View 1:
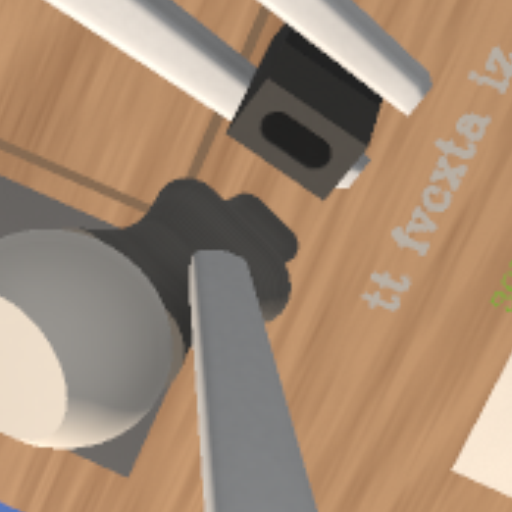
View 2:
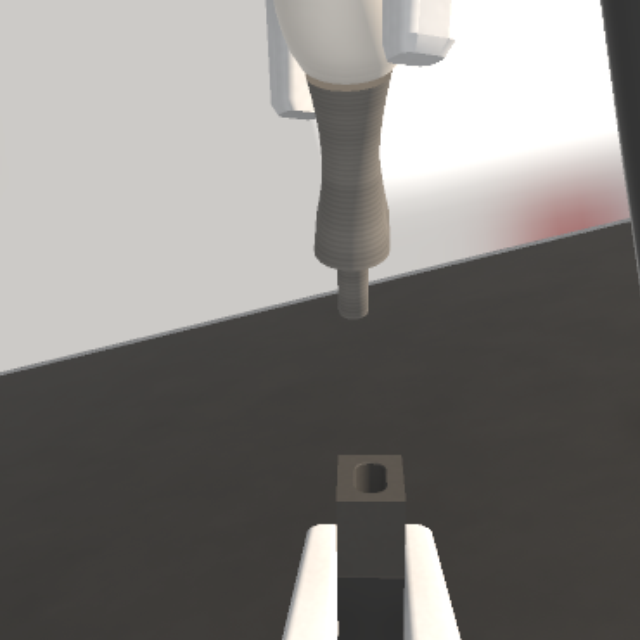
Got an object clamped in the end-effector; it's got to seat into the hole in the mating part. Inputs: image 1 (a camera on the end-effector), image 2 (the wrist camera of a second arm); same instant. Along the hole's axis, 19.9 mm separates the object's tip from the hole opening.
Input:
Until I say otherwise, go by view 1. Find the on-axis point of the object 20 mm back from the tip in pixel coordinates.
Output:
(141, 291)
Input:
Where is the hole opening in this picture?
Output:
(296, 140)
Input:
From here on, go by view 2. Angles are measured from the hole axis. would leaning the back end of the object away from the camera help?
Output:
yes
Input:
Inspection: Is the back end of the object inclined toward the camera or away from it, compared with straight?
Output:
The back end is inclined 20° toward the camera.
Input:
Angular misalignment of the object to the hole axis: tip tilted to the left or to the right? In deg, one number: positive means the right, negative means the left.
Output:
1
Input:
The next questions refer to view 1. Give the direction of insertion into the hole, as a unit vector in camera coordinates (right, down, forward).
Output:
[0.34, -0.36, 0.87]
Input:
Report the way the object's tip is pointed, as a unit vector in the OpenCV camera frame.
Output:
[0.59, -0.14, 0.79]
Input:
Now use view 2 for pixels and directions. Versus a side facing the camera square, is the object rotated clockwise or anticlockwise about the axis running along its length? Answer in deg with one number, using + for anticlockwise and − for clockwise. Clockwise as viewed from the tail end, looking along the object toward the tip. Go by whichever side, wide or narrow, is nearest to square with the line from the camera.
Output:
-1
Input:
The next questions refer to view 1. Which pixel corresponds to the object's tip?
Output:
(265, 226)
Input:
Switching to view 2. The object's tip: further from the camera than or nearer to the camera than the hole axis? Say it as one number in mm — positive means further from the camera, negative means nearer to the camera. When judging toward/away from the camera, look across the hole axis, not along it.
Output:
0
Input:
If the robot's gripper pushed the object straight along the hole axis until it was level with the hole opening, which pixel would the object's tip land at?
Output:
(354, 477)
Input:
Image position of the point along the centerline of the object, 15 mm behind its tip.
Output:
(351, 162)
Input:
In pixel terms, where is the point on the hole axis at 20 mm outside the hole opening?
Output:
(370, 298)
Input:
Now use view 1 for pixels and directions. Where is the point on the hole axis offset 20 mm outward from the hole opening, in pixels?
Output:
(255, 242)
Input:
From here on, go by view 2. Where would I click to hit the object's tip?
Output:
(353, 299)
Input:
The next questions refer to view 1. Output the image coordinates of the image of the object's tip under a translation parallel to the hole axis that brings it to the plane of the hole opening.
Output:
(305, 126)
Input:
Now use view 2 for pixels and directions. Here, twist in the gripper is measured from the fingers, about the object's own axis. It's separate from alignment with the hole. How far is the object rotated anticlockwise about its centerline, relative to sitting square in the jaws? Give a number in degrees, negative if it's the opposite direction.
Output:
-35
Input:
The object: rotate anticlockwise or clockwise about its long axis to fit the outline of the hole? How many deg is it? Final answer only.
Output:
anticlockwise, 1°
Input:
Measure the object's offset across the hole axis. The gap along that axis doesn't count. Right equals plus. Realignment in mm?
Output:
2 mm
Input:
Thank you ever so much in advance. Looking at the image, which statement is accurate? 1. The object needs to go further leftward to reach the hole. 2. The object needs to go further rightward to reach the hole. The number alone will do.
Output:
2
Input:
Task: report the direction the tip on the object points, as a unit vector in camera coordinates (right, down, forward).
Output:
[0.05, 0.73, 0.68]
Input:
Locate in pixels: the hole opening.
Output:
(370, 477)
